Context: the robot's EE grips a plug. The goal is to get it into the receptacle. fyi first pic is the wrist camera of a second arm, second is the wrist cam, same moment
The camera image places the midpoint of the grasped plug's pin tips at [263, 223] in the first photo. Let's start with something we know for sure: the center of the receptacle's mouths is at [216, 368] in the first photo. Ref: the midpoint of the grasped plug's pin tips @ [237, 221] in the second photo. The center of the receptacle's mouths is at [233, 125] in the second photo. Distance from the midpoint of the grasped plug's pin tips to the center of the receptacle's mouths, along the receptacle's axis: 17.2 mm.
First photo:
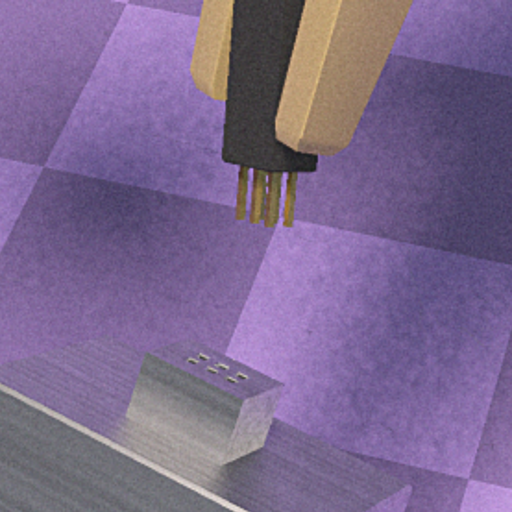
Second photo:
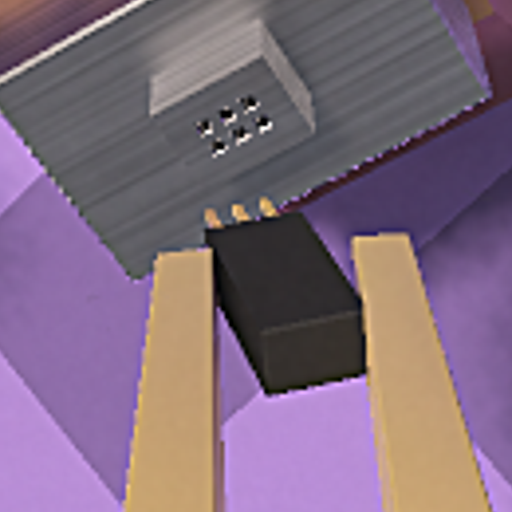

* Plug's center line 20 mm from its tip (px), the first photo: [280, 30]
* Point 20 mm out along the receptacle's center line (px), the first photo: [272, 198]
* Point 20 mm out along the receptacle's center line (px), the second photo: [238, 238]
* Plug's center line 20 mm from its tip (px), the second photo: [300, 324]
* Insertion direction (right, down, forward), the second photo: [-0.02, -0.56, 0.83]
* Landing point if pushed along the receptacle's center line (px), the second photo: [233, 125]
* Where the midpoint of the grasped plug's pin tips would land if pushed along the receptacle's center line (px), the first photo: [215, 368]
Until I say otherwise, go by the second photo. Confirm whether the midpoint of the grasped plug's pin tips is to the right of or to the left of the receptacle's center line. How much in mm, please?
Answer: 0 mm
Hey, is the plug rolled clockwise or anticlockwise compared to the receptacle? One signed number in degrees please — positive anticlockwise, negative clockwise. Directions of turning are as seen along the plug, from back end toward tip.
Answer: -27
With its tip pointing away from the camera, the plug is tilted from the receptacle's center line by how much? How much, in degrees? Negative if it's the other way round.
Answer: +7
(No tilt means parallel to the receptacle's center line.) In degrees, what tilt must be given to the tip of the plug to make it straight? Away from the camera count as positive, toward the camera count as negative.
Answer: -7°
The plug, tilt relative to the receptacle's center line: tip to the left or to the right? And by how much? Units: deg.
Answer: Left, 13 degrees
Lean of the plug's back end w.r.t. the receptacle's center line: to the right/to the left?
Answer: Right
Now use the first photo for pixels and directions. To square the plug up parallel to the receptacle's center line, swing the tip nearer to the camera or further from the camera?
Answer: Further
